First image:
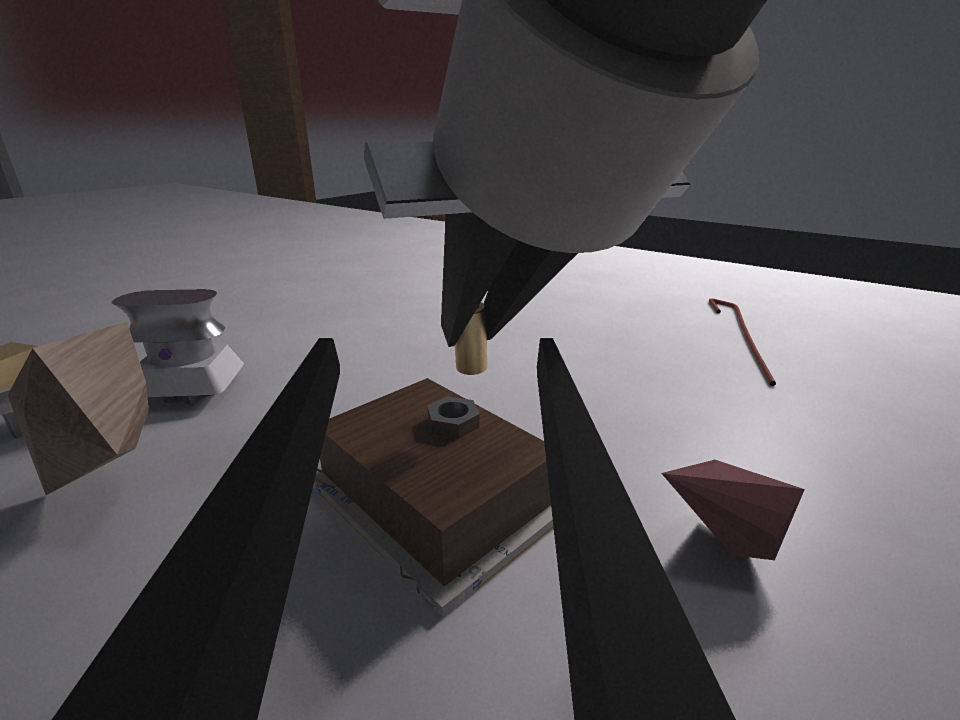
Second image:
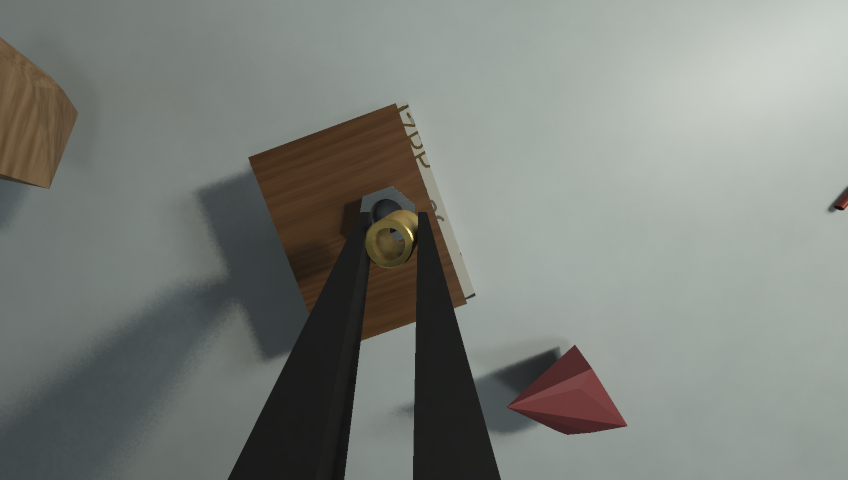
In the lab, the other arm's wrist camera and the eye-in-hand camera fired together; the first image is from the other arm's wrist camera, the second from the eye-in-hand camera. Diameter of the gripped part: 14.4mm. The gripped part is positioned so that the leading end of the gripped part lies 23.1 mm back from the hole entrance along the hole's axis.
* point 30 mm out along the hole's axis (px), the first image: [451, 352]
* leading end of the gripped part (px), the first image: [471, 366]
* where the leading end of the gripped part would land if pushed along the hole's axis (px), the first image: [471, 409]
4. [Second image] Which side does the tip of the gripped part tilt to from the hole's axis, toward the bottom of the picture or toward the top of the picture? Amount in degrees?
3.8° up
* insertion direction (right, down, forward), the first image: [0.00, 0.90, 0.44]
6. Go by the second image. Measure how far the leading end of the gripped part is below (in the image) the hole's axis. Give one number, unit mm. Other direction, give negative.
4
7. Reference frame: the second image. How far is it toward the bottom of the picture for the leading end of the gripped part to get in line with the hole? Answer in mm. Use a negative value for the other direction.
-4
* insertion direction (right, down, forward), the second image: [0.00, -0.08, 1.00]
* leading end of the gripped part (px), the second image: [402, 229]
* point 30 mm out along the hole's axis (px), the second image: [377, 220]
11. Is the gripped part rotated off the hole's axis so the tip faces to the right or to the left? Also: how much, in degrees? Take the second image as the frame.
4.4° right
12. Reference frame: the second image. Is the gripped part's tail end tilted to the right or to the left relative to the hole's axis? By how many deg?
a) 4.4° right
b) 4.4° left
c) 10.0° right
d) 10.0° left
b
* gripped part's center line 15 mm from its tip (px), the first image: [470, 337]
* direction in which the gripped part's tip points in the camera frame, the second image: [0.08, -0.14, 0.99]
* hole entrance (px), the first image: [453, 409]
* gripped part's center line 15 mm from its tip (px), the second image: [396, 235]
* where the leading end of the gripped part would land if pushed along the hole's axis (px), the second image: [405, 225]
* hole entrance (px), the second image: [386, 216]
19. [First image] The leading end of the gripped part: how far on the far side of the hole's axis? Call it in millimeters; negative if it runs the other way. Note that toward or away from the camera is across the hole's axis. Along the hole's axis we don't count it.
0
